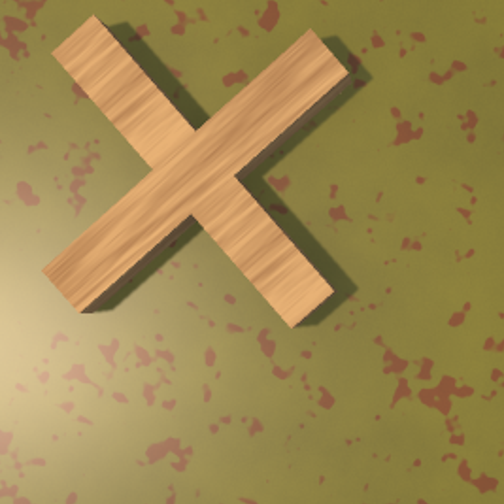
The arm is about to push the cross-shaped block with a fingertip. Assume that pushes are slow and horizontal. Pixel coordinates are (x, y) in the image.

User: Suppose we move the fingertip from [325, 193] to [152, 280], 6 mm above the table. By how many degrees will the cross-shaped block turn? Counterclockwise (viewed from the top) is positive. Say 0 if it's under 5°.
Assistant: -48
